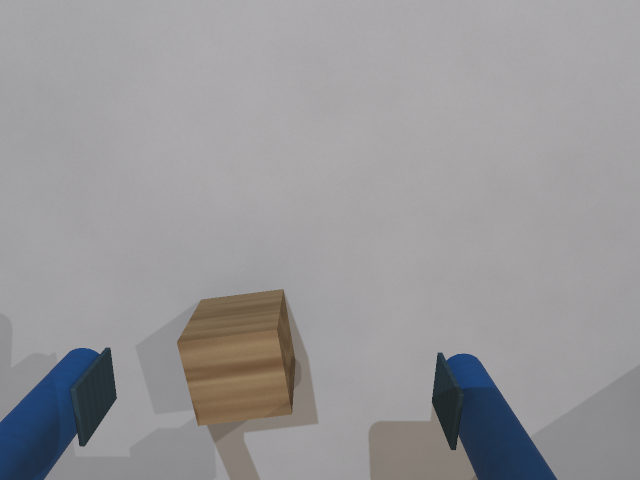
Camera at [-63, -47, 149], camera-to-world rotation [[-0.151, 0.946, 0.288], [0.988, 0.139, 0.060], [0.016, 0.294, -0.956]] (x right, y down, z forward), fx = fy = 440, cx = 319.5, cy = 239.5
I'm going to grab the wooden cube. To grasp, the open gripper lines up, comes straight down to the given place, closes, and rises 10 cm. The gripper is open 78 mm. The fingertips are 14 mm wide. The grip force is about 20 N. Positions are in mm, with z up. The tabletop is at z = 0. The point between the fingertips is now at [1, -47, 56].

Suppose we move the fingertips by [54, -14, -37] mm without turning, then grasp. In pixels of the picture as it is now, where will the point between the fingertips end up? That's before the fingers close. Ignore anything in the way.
[226, 439]

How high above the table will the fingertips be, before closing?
19 mm

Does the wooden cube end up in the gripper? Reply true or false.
false

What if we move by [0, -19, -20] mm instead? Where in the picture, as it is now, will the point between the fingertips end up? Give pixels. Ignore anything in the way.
[214, 325]
